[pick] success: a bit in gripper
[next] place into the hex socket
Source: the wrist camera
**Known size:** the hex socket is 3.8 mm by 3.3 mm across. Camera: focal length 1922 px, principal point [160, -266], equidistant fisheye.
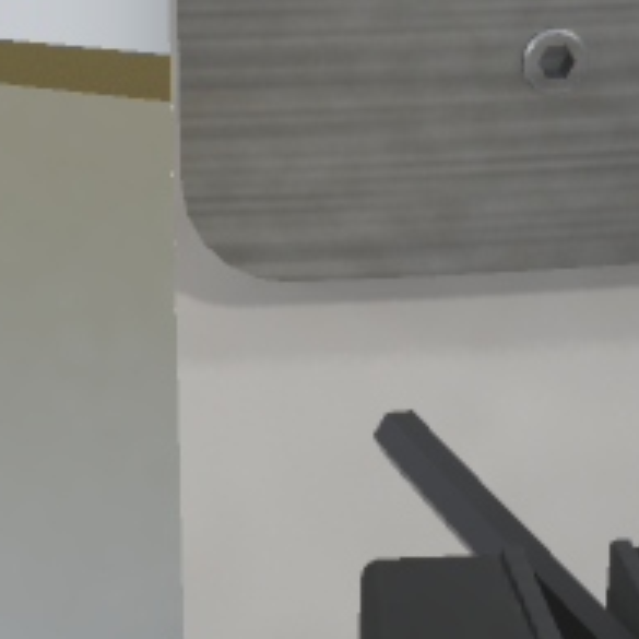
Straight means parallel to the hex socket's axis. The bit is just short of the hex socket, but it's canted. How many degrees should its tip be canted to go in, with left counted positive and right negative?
-12°
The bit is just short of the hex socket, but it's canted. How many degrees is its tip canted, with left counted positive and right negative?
+12°
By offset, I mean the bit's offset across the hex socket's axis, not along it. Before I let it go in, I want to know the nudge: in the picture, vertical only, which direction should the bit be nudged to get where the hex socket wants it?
Up
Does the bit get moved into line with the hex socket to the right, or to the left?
right
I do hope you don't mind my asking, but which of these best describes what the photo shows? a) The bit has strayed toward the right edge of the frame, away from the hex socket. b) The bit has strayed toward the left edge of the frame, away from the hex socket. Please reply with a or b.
b
